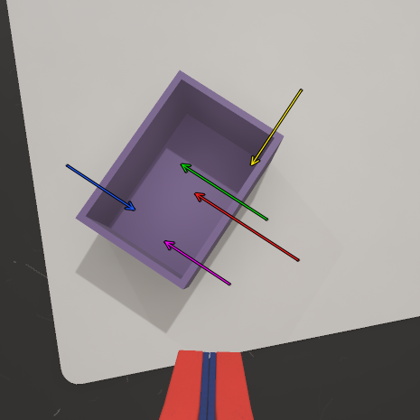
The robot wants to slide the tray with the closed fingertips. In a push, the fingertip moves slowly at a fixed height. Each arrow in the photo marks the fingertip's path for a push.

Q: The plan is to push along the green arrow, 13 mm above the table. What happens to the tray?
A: It slides, and turns counterclockwise by about 25° (seen from above).
